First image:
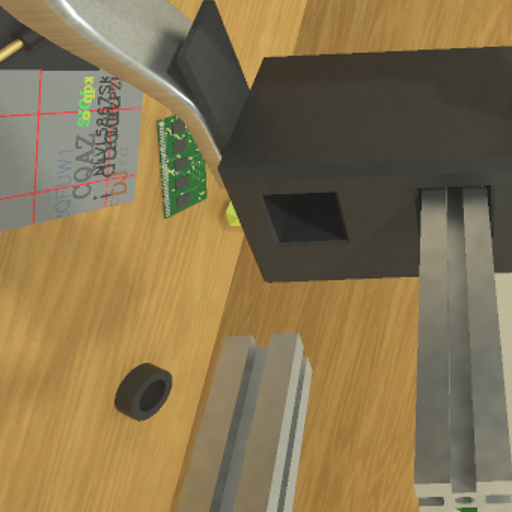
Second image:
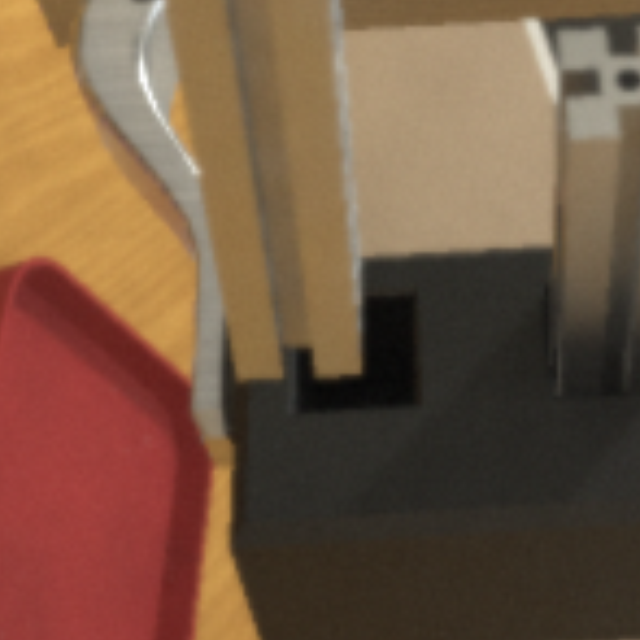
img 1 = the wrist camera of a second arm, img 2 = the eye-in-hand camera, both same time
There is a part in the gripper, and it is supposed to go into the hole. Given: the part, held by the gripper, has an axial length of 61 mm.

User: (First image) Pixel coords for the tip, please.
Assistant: [270, 354]
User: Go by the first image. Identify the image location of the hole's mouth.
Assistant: [305, 220]
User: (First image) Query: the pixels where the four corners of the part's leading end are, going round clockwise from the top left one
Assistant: [225, 336], [298, 332], [312, 370], [244, 374]
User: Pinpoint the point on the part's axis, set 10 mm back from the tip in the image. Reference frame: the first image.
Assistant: [255, 424]
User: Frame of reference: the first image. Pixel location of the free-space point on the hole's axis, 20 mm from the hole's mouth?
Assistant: [279, 332]
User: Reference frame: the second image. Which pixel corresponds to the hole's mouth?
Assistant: [354, 349]
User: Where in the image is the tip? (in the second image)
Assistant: [300, 321]
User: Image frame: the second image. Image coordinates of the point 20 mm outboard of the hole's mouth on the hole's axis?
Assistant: [337, 239]
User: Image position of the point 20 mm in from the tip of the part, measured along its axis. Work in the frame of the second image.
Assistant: [283, 186]
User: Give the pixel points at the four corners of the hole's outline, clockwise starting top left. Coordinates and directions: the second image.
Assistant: [295, 298], [412, 291], [416, 402], [294, 409]
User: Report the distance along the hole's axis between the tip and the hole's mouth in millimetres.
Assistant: 19.1 mm
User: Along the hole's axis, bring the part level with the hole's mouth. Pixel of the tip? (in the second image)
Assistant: [320, 421]
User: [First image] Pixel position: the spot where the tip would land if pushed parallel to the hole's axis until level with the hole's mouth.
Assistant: [295, 249]
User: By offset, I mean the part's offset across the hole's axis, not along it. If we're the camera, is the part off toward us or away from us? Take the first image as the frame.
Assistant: away from us
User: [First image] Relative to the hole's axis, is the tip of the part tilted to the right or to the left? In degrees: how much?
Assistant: 1° left
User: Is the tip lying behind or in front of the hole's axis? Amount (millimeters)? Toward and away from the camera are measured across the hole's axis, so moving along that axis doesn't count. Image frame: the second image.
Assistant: 6.3 mm in front
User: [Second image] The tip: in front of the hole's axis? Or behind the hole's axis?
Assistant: in front
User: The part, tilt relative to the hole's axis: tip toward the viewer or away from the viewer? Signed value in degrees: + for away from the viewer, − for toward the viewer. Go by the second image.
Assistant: -1
